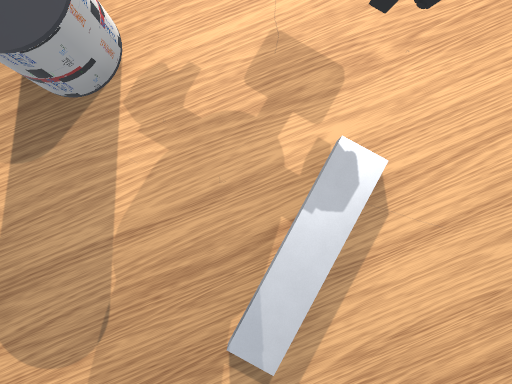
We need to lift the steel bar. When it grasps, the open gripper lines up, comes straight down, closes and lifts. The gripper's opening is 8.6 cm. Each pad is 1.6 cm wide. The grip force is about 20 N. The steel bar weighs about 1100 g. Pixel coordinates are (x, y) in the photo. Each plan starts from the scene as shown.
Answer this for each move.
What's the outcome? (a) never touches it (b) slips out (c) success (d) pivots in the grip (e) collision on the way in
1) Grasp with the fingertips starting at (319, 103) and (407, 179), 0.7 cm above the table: b
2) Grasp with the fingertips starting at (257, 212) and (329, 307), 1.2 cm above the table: d
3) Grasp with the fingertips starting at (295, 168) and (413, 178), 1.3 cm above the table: d
